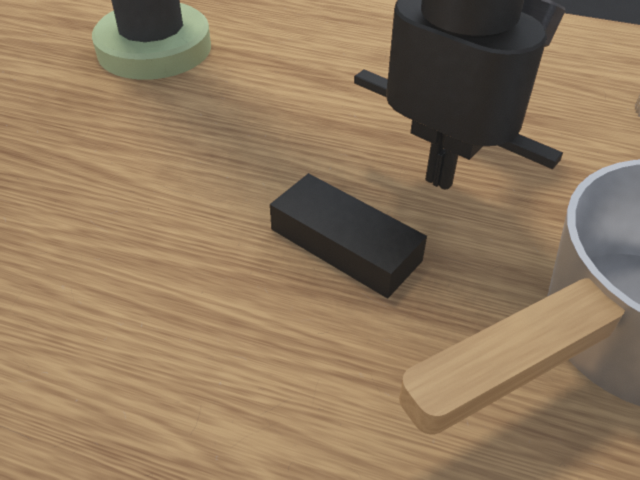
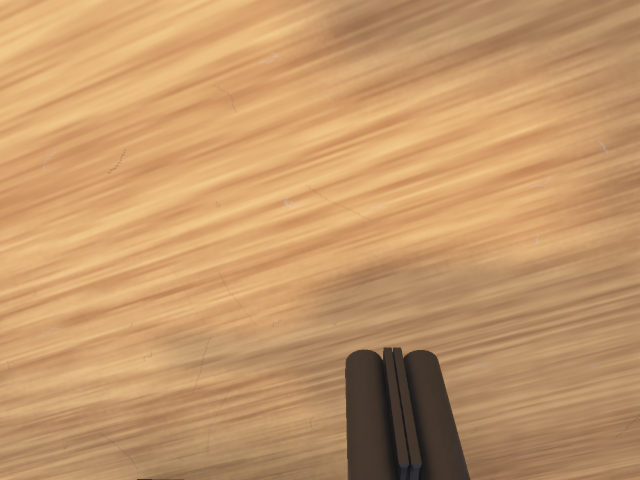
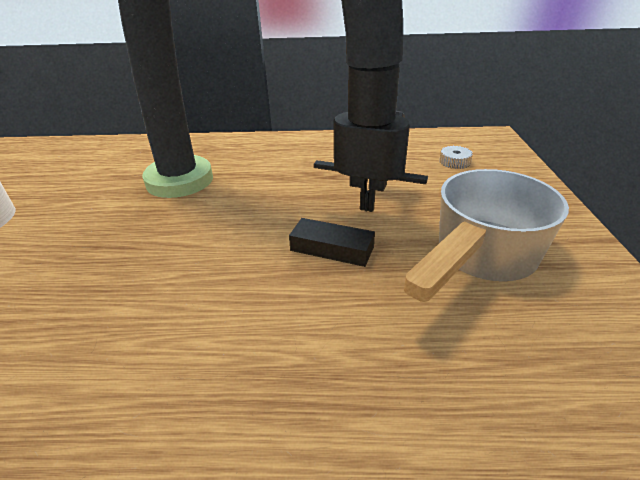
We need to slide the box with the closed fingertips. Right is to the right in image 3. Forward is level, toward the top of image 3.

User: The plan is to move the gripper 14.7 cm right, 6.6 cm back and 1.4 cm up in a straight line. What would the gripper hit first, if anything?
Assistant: The pan
